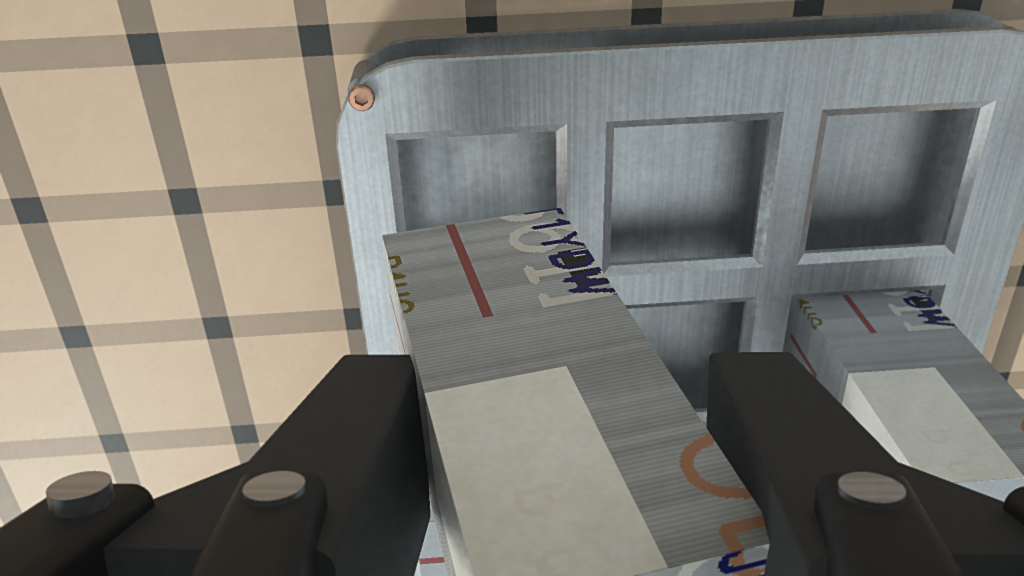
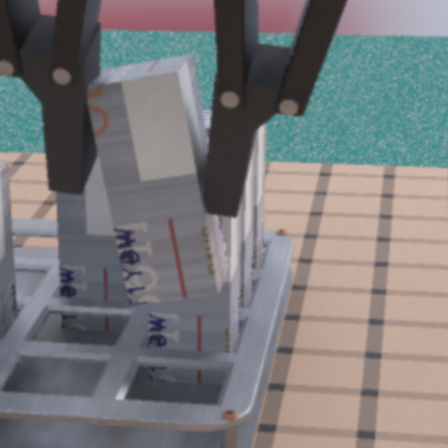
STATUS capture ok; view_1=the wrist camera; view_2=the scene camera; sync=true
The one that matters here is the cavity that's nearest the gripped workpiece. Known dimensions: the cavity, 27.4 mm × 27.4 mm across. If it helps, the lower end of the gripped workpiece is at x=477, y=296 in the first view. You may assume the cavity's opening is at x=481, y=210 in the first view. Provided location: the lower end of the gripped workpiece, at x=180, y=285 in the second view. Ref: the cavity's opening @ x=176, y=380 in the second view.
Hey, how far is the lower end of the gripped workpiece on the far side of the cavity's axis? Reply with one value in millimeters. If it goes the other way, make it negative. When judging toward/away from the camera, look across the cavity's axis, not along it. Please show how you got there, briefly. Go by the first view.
The first view: leading end at x=477, y=296, cavity at x=481, y=210
The second view: leading end at x=180, y=285, cavity at x=176, y=380
Let g be the gap along the axis, d the offset away from the first view's camera, and s the offset to the right in the first view
s ≈ -1.5 mm
In the first view it looks 12.5 mm out along the axis: 0.44 g + 0.9 d + 0.01 s = 12.5
In the second view it looks 27.1 mm out along the axis: 0.91 g + 0.42 d + 0.06 s = 27.1
Solving: g = 30.3 mm, d = -0.9 mm
Final answer: -0.9

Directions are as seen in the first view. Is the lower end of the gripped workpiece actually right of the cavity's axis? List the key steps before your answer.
Leading end at x=477, y=296, cavity at x=481, y=210
Gap along the axis ≈ 30.5 mm
Pushed straight in, it lands at x=471, y=205
Its miss has a component of 8.7 px left
Scale that way ≈ 5.62 px/mm
Offset = 8.7 / 5.62 = 1.5 mm
Final answer: No

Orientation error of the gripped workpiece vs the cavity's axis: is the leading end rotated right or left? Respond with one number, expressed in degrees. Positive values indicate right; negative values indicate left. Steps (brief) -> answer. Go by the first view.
Leading end at x=477, y=296
30 mm back along its center line: x=533, y=431
If it were straight, that would be at x=486, y=431
The difference has a component of 46.7 px right
At about 8.48 px/mm, that's 46.7 / 8.48 = 5.5 mm
Its back end leans asin(5.5 / 30) = 11° that way, so its leading end points left
Final answer: -11

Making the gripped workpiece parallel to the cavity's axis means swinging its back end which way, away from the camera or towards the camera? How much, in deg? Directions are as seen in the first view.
Towards, 2°
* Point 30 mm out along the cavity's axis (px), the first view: x=488, y=300
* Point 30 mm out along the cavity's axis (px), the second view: x=176, y=285
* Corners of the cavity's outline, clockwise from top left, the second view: x=139, y=358, x=228, y=363, x=216, y=402, x=122, y=396
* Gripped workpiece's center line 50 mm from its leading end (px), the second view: x=147, y=112
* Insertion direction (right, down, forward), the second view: [0.02, 0.90, 0.43]
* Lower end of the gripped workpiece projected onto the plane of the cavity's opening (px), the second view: x=181, y=381

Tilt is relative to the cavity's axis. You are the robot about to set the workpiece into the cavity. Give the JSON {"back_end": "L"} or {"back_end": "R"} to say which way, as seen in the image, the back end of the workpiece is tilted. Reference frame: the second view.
{"back_end": "L"}

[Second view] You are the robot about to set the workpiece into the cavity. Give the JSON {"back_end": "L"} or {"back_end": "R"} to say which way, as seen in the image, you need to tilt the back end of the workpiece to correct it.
{"back_end": "R"}
